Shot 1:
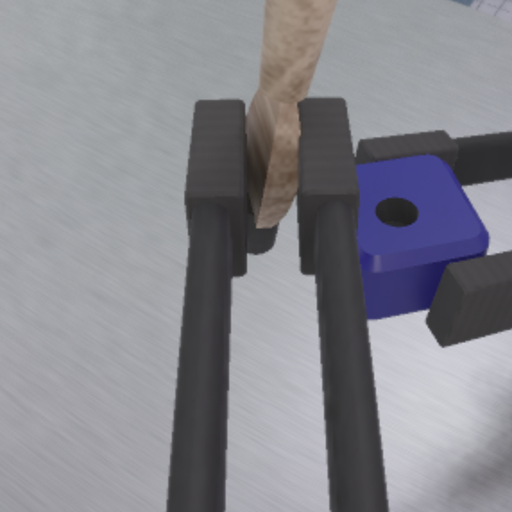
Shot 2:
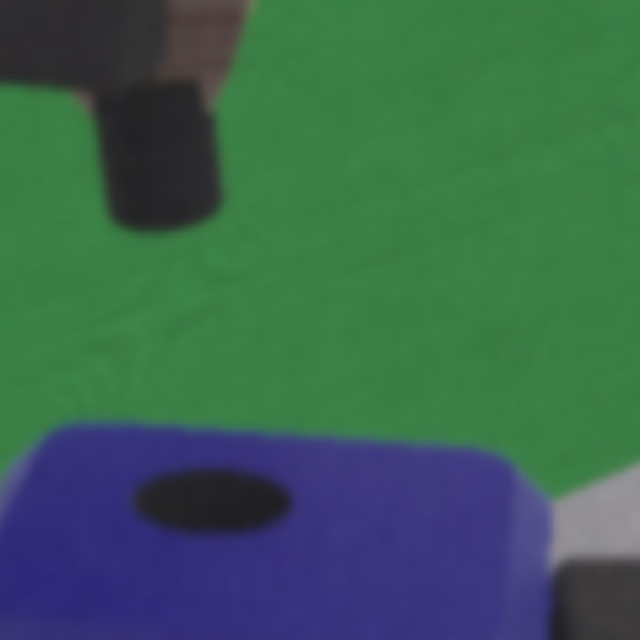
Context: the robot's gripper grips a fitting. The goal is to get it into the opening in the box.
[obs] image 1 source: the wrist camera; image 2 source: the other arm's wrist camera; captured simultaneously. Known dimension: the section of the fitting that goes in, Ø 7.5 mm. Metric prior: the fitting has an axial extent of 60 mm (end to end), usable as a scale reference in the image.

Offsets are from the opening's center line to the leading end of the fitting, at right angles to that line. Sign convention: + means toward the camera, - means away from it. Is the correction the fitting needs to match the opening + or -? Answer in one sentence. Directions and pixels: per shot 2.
The correction is +.

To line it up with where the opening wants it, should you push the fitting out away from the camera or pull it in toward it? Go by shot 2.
Pull in

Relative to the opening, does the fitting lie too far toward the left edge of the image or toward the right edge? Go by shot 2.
It lies too far toward the left edge.

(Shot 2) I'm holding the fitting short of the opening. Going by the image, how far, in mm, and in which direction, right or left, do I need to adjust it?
3 mm, right

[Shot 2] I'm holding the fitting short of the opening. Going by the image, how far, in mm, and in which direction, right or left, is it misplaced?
3 mm, left

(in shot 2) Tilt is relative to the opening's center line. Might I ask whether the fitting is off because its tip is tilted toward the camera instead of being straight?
No

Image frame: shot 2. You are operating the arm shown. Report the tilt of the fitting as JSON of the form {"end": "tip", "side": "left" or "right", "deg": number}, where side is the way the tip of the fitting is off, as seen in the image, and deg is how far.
{"end": "tip", "side": "right", "deg": 6}

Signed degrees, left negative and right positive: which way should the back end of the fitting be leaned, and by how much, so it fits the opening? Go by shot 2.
+6°
